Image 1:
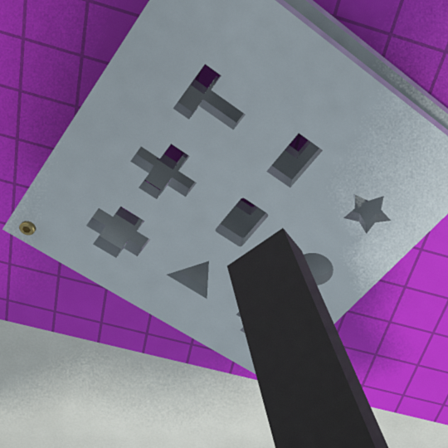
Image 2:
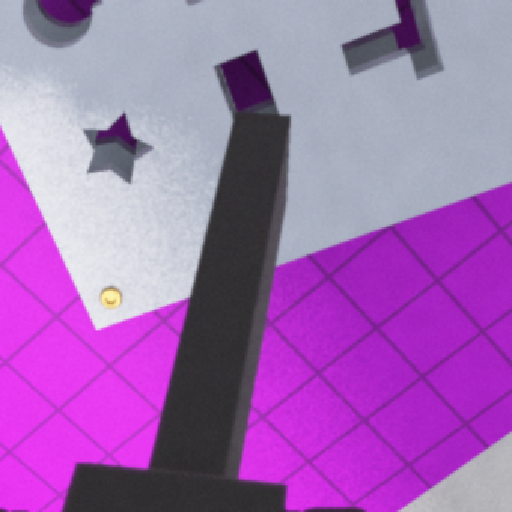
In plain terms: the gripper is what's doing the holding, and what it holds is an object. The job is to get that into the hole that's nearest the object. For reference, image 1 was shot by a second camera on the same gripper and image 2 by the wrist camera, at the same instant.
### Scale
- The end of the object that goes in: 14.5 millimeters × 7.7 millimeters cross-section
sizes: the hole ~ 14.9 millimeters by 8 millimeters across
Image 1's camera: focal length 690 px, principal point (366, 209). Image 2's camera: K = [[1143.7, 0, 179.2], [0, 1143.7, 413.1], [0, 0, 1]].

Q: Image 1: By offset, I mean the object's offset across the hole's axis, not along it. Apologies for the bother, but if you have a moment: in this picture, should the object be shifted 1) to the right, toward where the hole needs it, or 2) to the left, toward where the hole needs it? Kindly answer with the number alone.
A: 1
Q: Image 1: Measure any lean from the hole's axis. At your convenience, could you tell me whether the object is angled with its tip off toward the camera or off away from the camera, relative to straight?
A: Away
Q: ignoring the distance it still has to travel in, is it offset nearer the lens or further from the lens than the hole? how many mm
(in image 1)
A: further from the lens, 1.9 mm
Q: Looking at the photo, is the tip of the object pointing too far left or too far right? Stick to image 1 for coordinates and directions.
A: It's pointing too far left.
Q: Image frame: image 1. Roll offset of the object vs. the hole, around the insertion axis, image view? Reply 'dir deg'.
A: cw 21
